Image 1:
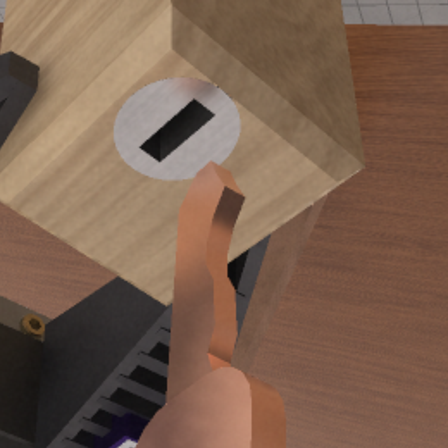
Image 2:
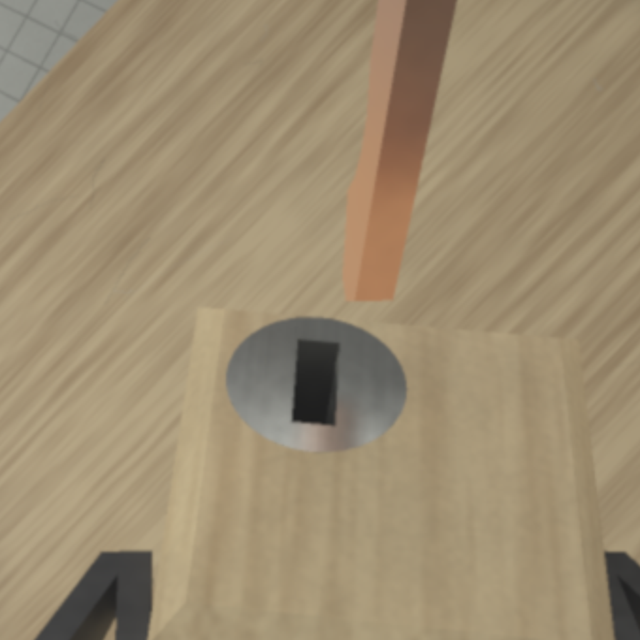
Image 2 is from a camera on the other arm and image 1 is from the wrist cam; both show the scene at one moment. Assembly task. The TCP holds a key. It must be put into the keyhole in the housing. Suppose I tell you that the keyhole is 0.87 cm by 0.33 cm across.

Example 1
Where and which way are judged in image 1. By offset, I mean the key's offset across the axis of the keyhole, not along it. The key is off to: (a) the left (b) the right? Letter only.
b
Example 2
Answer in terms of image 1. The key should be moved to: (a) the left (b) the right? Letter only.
a
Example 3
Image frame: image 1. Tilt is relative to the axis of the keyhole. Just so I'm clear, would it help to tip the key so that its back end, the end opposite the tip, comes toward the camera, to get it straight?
Yes
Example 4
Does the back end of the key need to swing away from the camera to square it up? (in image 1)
No
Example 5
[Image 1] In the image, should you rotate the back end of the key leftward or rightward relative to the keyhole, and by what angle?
Rightward, 3°
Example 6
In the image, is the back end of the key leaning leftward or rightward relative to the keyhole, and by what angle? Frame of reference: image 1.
Leftward, 3°
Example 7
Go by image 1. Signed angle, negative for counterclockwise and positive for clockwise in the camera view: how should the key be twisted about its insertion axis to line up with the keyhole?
8°
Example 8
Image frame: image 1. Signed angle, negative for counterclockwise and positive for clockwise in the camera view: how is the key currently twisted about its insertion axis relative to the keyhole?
-8°
